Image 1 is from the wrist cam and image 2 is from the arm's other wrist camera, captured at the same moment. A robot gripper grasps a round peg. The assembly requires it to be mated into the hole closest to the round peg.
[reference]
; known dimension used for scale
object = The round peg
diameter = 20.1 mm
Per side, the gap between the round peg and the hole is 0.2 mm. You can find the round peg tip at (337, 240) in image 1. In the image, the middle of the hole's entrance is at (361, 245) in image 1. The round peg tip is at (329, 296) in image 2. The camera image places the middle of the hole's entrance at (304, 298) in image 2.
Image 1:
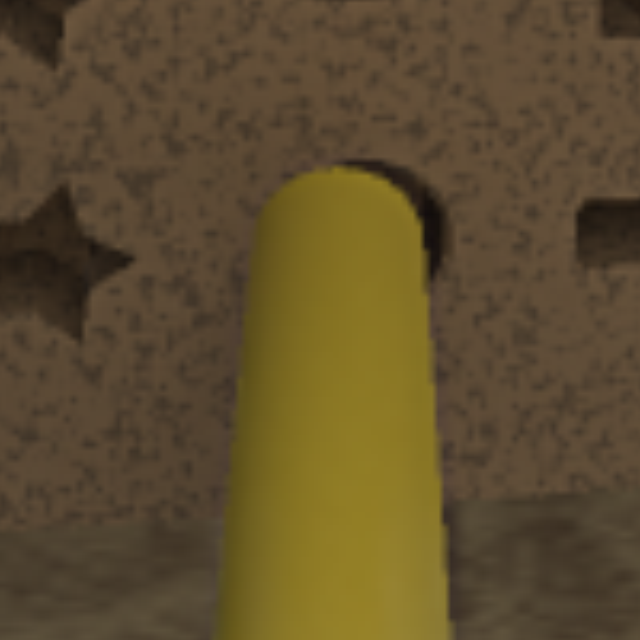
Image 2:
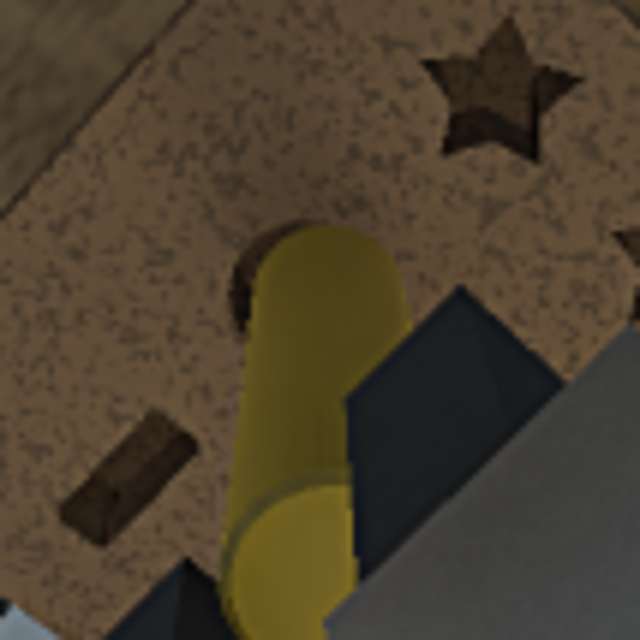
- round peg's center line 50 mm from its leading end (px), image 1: (334, 485)
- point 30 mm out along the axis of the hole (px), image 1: (391, 365)
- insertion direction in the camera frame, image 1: [-0.10, -0.52, 0.85]
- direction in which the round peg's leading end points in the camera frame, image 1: [0.00, -0.56, 0.83]
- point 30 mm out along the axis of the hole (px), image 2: (295, 389)
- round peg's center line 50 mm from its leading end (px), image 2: (333, 420)
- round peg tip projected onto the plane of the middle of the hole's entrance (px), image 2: (329, 290)
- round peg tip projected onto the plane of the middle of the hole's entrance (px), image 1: (336, 233)
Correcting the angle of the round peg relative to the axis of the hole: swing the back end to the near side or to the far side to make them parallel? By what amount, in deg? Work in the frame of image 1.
near side, 2 deg
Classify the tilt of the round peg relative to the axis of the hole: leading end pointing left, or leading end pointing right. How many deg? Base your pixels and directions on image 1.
right, 6 deg
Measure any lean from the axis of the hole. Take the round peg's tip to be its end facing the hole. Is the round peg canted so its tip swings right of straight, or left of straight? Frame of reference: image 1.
Right
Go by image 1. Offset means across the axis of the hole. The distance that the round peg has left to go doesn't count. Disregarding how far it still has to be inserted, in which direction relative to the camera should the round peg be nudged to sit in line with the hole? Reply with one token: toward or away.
away
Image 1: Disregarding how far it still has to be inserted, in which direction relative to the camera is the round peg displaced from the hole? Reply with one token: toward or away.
toward
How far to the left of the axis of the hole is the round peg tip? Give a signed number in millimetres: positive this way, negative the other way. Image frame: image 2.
-3.3
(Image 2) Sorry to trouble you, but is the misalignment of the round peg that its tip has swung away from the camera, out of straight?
Yes
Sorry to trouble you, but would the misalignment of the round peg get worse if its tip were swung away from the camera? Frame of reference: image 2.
Yes
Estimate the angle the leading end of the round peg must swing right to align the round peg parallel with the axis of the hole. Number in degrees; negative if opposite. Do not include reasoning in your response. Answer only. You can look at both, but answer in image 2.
1
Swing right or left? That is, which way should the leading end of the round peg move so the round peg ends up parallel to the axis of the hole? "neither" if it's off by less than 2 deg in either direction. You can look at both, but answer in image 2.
neither
